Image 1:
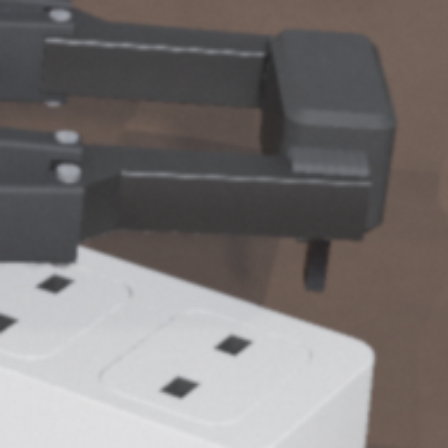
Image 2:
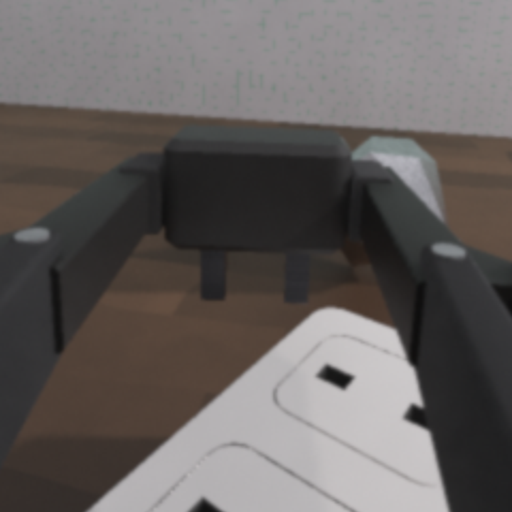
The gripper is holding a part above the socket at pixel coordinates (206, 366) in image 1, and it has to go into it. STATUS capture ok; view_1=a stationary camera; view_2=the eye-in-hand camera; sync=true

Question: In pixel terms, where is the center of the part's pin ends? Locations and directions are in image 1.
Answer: (308, 260)
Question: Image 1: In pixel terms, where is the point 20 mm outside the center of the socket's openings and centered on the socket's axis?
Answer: (213, 280)
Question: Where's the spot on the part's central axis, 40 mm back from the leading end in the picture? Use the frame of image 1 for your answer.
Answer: (331, 92)
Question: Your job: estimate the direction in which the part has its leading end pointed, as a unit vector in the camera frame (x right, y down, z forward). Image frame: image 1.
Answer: [-0.11, 0.87, 0.48]
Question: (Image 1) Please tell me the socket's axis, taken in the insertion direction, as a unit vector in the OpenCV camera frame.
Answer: [-0.07, 0.88, 0.48]
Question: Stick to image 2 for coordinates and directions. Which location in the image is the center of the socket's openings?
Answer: (377, 396)
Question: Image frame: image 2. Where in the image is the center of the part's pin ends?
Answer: (254, 299)
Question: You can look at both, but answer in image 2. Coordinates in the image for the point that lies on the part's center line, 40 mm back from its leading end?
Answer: (258, 154)
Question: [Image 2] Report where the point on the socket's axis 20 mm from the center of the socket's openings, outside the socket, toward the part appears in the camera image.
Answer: (384, 319)
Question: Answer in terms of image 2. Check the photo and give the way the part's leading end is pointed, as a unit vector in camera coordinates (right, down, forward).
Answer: [-0.03, 0.97, 0.22]
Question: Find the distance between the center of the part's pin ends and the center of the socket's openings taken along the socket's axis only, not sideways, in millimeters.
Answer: 10 mm
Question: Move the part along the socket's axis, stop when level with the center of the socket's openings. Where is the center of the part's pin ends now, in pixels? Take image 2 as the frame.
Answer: (254, 330)
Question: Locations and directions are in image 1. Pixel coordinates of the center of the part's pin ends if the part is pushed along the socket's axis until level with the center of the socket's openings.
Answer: (304, 300)
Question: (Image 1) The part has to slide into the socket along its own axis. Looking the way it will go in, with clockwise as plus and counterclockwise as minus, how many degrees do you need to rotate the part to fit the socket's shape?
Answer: +34°
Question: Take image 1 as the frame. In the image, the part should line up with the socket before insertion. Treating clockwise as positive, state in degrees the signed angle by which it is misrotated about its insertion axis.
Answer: -34°
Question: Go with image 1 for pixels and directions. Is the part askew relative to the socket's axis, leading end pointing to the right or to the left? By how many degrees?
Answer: left, 2°
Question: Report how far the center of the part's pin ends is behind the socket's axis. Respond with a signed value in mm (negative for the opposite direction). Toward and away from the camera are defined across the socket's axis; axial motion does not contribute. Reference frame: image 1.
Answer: +32
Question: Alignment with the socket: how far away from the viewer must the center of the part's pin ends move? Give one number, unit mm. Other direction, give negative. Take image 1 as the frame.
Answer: -32
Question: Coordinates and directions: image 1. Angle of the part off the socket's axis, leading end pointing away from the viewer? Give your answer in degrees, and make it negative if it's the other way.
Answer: 0
